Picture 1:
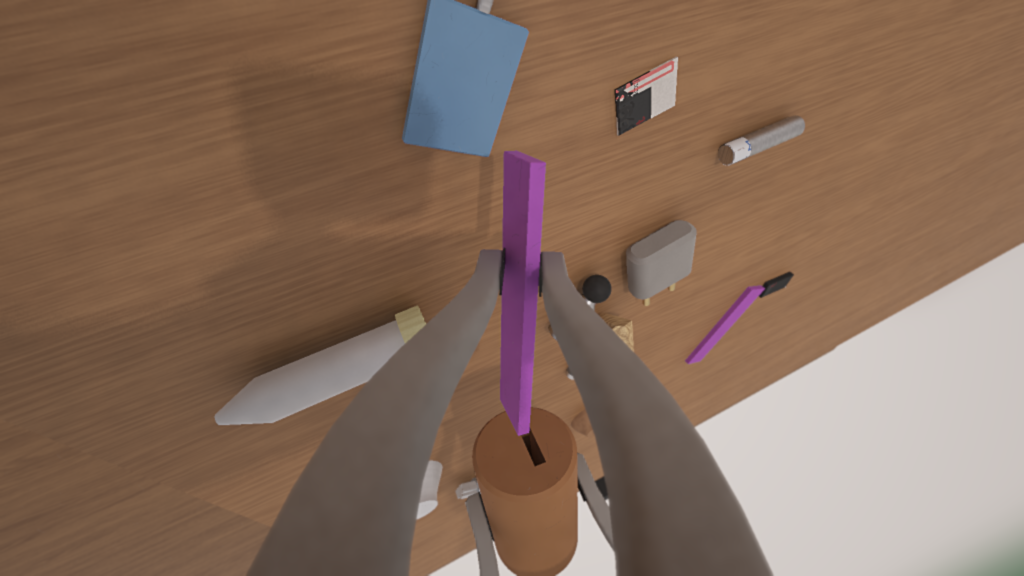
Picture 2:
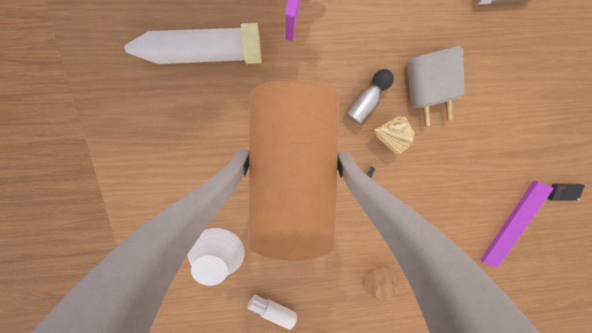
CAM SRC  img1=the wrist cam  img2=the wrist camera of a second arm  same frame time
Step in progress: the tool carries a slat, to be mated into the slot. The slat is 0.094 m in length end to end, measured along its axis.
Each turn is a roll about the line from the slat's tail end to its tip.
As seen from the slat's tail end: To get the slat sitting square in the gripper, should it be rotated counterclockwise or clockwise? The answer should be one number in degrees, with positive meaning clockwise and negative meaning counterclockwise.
22.7

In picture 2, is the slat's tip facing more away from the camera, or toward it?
toward
